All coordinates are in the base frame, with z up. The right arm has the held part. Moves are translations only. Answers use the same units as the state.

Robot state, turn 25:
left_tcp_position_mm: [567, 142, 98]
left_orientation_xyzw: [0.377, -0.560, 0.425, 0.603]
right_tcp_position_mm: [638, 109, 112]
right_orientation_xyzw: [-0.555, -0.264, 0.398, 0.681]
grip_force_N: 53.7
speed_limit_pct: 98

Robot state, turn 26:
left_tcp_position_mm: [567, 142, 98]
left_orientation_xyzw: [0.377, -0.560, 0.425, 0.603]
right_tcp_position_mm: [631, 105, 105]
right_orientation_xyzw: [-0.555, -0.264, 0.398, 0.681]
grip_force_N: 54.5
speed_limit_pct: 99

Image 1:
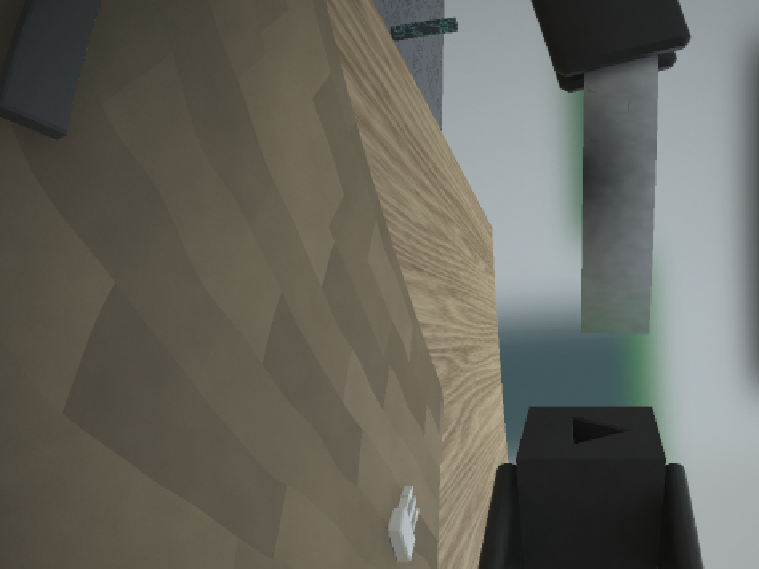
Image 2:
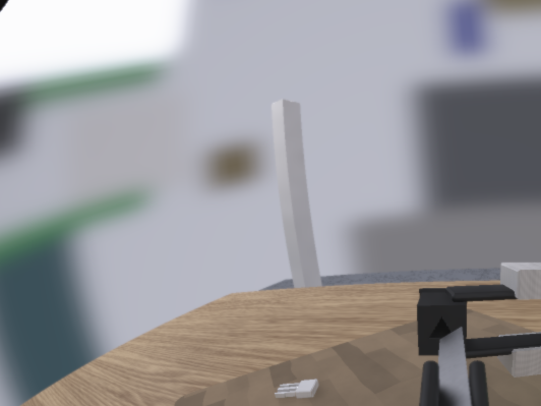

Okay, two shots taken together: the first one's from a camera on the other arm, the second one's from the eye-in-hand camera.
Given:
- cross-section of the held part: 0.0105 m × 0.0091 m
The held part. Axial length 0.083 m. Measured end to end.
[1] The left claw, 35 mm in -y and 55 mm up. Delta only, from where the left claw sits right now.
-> [0, -35, 55]
